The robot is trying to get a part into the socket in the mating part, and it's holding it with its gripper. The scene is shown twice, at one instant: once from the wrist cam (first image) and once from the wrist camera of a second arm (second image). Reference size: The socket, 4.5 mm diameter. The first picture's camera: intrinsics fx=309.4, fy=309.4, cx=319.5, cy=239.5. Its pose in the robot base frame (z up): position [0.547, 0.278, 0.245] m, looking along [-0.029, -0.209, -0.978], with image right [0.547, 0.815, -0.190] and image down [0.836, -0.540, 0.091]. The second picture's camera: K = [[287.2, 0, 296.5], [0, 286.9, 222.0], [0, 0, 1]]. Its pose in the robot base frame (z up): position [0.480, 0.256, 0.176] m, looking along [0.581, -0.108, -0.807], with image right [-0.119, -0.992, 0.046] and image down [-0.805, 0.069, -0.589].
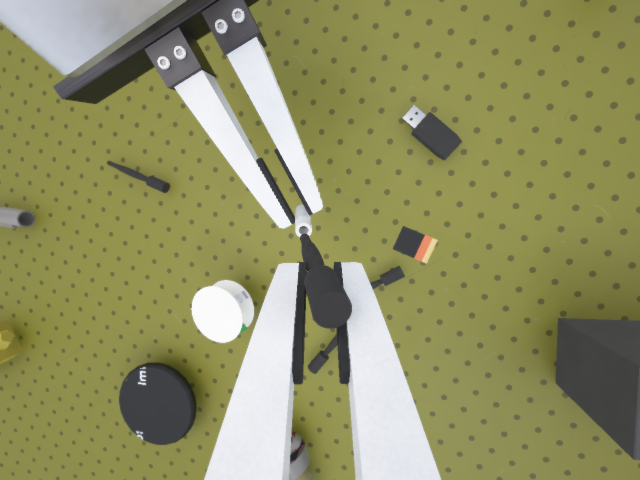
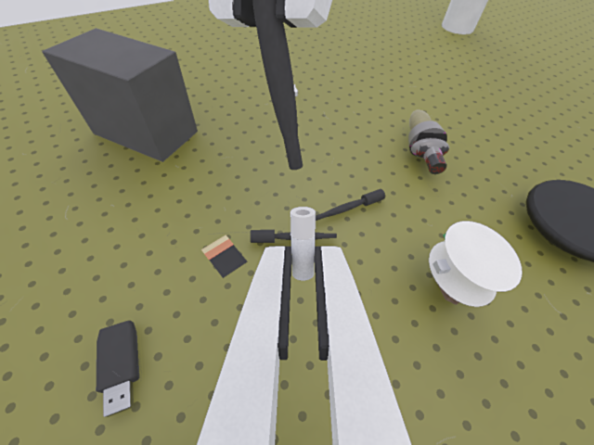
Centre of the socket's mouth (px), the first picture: (303, 230)
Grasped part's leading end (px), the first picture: (304, 237)
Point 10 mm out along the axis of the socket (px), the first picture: (304, 240)
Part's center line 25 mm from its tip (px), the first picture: (312, 257)
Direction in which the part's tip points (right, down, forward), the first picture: [-0.15, -0.28, 0.95]
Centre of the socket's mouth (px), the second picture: (302, 212)
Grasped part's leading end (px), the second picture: (296, 167)
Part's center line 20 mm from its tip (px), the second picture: (282, 90)
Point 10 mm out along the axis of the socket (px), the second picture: (302, 181)
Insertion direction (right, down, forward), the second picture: [0.01, 0.89, 0.46]
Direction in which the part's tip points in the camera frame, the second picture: [0.17, 0.81, 0.57]
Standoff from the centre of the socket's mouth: 16 mm
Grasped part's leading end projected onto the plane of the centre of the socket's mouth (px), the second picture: (296, 217)
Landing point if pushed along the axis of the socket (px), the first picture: (303, 222)
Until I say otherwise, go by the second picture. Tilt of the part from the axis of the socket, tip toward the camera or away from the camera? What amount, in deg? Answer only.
8° away
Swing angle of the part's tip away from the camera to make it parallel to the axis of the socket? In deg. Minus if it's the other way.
-8
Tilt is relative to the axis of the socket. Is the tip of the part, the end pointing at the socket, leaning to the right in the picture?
Yes
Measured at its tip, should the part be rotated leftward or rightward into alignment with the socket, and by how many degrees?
Leftward, 9°
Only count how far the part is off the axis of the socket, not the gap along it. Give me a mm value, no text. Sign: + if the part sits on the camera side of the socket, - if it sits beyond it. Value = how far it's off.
4
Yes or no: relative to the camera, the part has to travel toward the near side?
No
